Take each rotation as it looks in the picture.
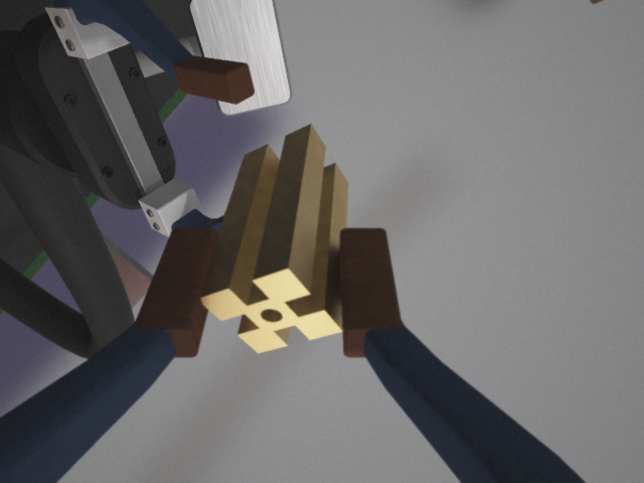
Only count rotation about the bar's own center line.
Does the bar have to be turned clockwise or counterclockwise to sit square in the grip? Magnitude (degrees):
Clockwise, 29°
